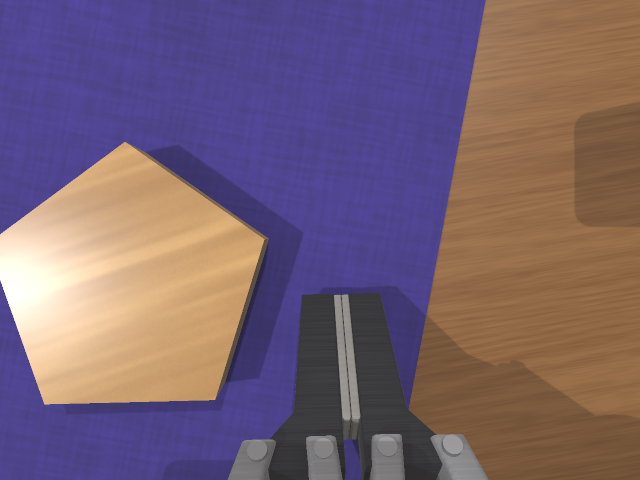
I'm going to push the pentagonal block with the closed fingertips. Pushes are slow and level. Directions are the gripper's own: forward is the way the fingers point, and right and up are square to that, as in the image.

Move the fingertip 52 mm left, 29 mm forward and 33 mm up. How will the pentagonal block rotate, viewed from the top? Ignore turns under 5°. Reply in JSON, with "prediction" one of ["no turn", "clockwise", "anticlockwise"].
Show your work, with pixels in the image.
The push goes from (340, 306) to (174, 170).
In the image, it goes mostly left.
The center of mass is at (138, 283).
The push's line passes above the center of mass.
Pushing left, above the center of mass, turns it counterclockwise.
Answer: {"prediction": "anticlockwise"}
